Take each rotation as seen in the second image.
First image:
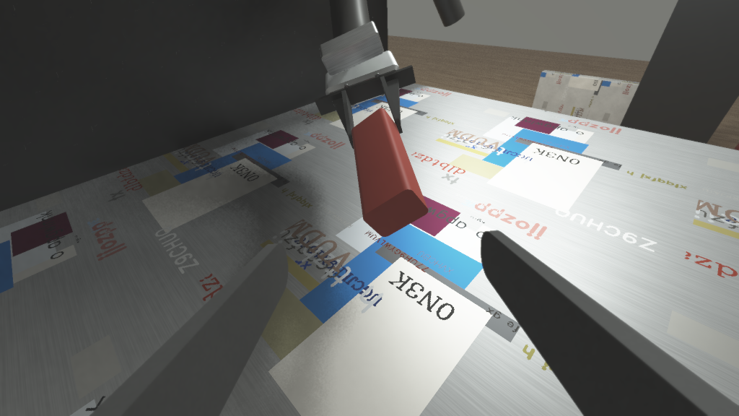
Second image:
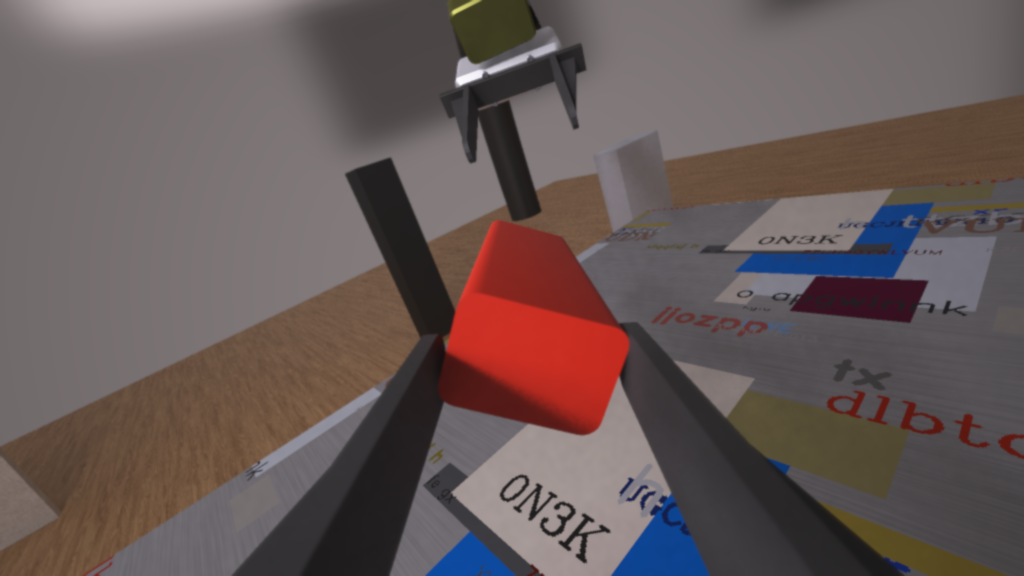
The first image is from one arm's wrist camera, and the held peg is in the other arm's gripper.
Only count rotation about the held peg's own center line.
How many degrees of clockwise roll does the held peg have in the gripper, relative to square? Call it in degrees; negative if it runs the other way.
19

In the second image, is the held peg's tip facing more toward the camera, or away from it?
away

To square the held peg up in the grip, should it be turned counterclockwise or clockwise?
counterclockwise
